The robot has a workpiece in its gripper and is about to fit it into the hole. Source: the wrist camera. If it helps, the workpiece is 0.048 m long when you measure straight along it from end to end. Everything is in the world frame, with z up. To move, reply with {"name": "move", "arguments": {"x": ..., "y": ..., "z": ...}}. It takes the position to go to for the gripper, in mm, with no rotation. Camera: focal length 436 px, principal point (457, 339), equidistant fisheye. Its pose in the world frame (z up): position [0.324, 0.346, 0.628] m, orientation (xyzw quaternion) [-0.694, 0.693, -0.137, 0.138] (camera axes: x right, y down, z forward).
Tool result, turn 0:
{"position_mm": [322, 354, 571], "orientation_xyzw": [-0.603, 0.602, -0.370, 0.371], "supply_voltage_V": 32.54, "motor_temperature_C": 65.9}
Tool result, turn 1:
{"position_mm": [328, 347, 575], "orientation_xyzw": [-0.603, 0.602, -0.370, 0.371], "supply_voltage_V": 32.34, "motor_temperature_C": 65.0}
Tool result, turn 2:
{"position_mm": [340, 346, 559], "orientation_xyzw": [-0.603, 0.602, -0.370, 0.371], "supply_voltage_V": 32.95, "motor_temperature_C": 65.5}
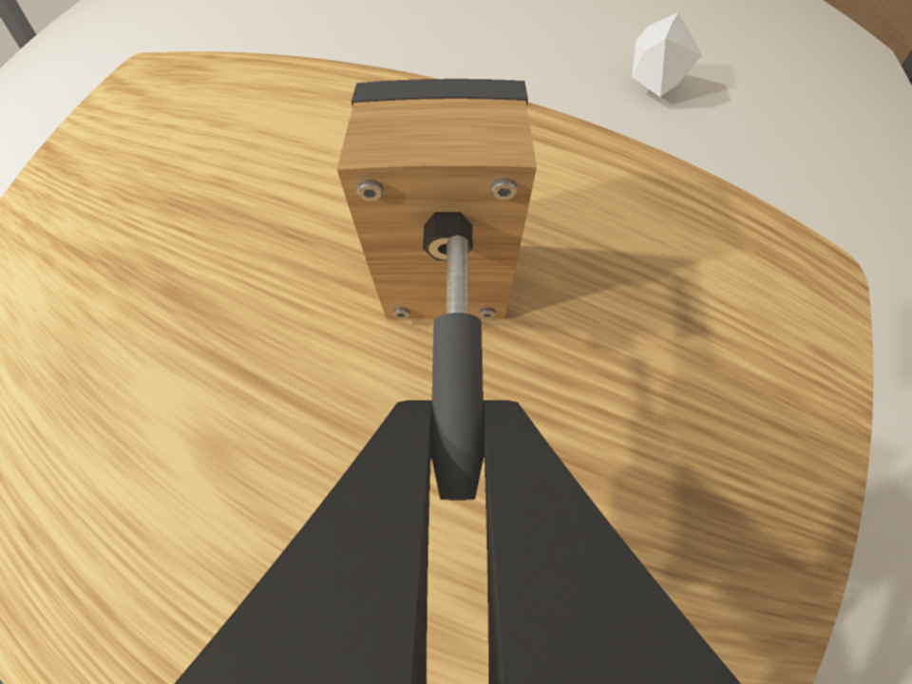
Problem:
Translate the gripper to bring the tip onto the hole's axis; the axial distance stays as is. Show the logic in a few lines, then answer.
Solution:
Now at [340, 346, 559]
Move by [0, 2, -5]
x: 340 + 0 = 340
y: 346 + 2 = 348
z: 559 - 5 = 554
=> {"name": "move", "arguments": {"x": 340, "y": 348, "z": 554}}
